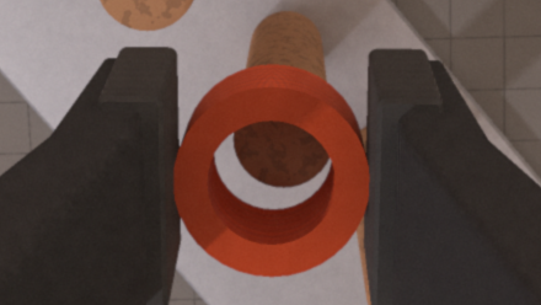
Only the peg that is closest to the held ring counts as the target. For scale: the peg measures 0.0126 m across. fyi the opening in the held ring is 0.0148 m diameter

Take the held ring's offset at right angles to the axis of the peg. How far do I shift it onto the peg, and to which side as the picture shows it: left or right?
1 mm to the right

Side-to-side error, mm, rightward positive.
-1 mm

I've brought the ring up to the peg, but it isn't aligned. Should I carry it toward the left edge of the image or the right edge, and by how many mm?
The right edge, 1 mm

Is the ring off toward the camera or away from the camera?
away from the camera
